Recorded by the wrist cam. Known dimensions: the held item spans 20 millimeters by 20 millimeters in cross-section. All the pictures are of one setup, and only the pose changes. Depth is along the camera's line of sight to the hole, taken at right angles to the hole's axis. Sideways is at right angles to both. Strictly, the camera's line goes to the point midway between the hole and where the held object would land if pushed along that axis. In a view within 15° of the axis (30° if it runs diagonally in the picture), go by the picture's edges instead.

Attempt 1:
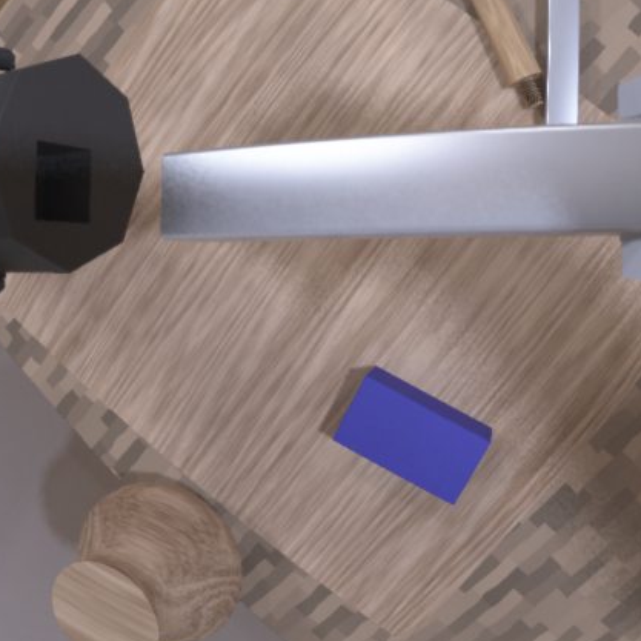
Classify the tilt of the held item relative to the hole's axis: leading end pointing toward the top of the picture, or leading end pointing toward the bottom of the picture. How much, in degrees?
0°

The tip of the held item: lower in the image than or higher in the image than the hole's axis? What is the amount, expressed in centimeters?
lower, 0.65 cm
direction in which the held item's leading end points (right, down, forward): [-0.94, 0.00, 0.35]

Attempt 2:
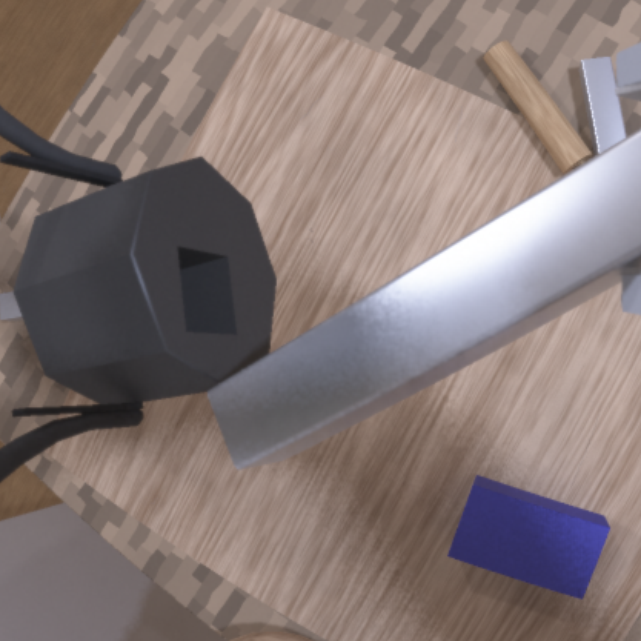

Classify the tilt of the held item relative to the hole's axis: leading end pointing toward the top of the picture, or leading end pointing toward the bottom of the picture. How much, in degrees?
down, 17°

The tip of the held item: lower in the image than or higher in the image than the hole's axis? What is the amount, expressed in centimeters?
lower, 3.38 cm
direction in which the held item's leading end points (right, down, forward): [-0.80, 0.49, 0.36]

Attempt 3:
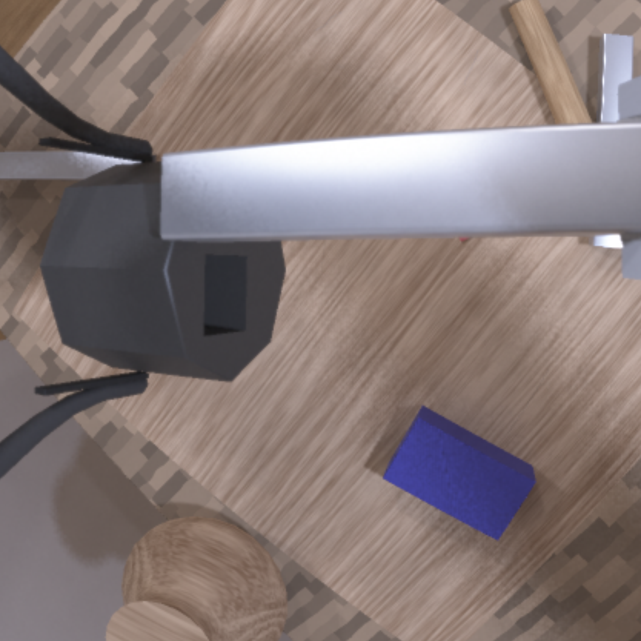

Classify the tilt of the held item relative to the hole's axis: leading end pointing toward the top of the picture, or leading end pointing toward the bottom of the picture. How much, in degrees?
down, 1°

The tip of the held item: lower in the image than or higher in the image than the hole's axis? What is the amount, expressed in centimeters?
higher, 2.36 cm
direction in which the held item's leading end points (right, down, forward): [-0.94, 0.00, 0.35]

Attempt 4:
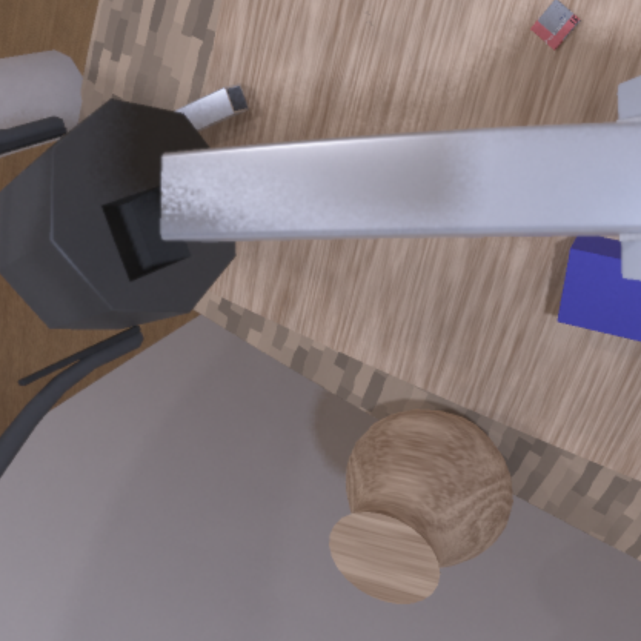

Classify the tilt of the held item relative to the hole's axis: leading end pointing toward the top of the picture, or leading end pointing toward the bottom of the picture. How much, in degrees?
up, 17°

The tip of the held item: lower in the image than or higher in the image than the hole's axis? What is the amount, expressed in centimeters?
higher, 0.33 cm
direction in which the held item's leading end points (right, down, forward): [-0.94, 0.00, 0.35]

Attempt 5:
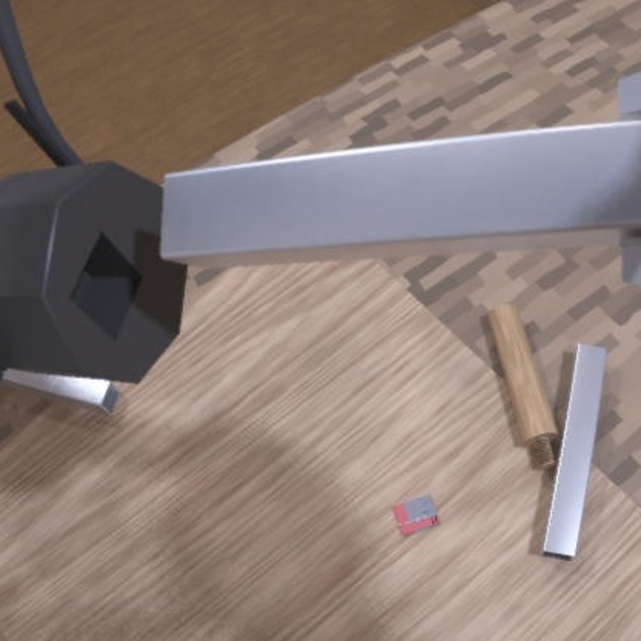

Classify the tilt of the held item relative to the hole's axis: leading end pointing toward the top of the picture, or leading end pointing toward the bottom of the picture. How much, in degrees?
down, 2°

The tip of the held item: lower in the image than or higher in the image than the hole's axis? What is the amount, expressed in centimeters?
higher, 1.54 cm
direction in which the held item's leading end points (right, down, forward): [-0.93, 0.05, 0.35]

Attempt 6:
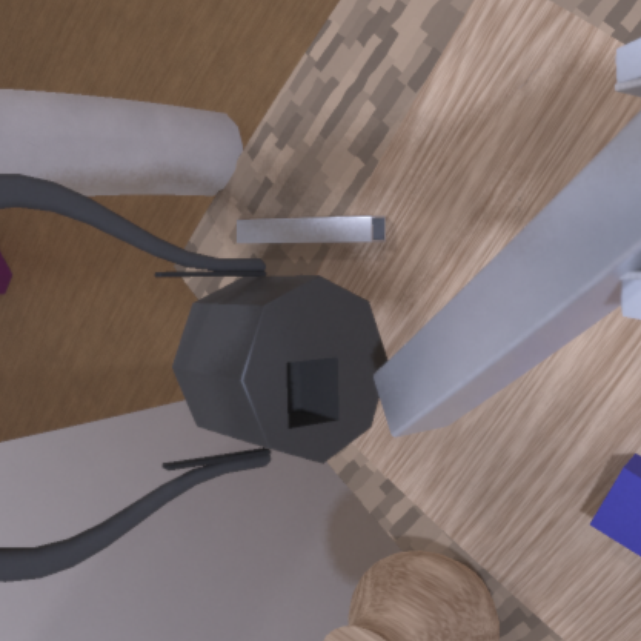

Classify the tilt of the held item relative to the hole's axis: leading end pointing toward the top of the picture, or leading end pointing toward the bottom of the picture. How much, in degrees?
down, 23°

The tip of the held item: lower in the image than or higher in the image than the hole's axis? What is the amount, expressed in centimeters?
higher, 0.23 cm
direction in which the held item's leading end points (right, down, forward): [-0.40, 0.47, 0.79]

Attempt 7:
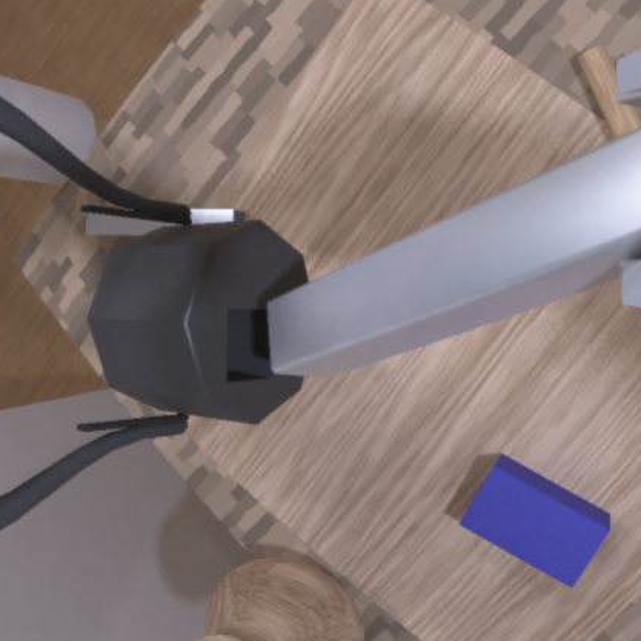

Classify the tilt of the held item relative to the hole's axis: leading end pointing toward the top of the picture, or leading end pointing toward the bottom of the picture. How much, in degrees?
down, 16°

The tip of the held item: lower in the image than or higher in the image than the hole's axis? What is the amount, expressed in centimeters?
higher, 0.21 cm
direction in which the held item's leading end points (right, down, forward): [-0.71, 0.31, 0.64]

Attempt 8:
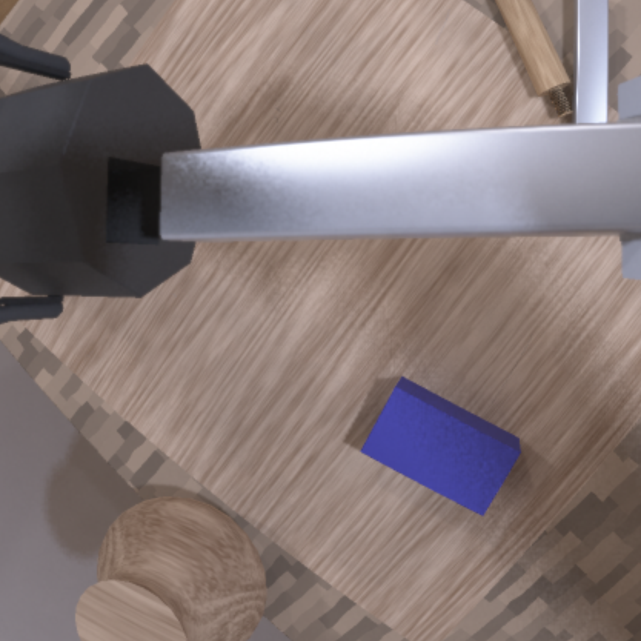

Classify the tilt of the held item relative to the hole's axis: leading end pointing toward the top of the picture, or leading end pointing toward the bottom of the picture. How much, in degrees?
0°

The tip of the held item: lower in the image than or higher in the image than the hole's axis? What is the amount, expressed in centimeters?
0.00 cm
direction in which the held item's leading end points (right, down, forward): [-0.94, 0.00, 0.35]
